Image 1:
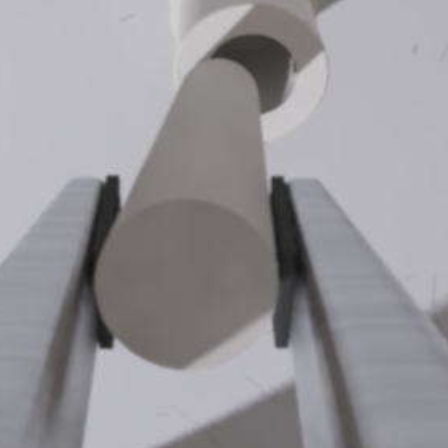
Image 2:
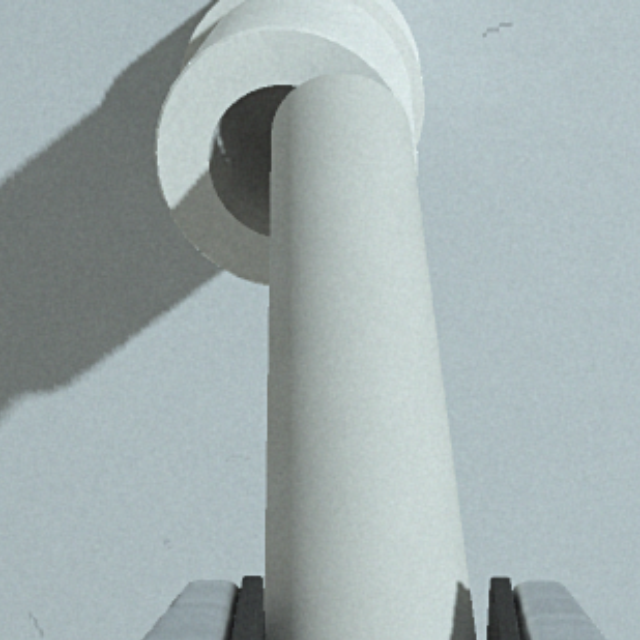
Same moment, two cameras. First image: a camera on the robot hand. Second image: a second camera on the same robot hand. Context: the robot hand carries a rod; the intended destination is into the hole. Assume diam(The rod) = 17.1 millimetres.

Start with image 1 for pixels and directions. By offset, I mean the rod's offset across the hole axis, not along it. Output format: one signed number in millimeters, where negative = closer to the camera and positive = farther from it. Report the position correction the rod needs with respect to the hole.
-3.4

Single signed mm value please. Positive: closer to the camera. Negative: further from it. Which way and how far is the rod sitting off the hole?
-3.4

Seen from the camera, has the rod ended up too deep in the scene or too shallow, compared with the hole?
Too deep

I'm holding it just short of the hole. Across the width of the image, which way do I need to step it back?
To the right.

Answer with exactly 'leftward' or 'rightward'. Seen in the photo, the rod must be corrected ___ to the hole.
rightward

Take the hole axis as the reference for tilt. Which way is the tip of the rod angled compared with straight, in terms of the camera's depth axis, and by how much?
Away from the camera, 17.6°
